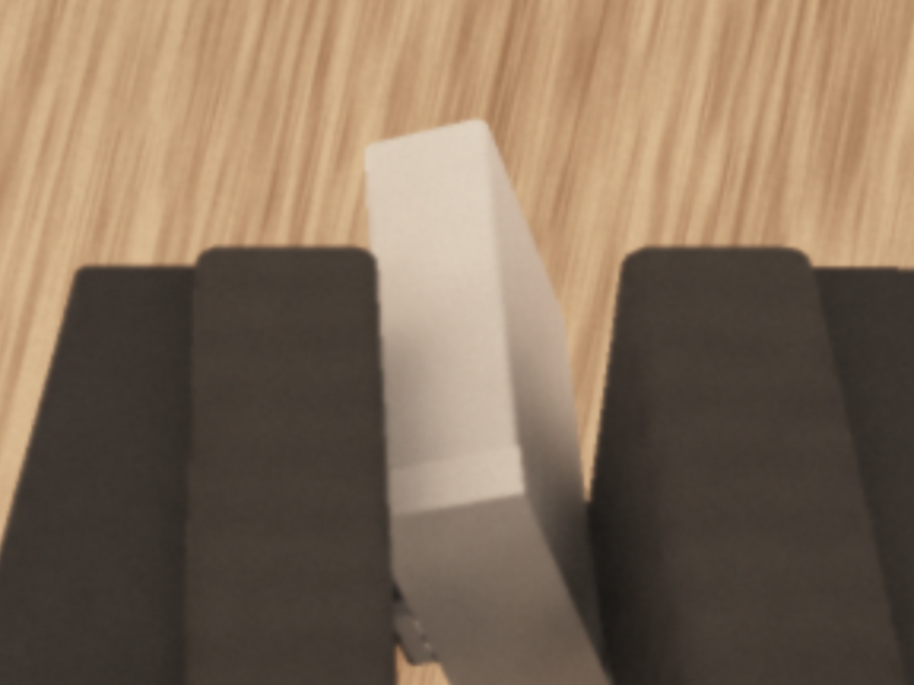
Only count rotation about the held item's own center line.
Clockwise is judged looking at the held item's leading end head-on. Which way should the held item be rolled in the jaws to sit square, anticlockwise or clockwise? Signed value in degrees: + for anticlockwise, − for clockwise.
19
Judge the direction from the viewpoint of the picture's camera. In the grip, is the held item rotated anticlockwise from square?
yes
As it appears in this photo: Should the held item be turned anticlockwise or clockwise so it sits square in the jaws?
clockwise
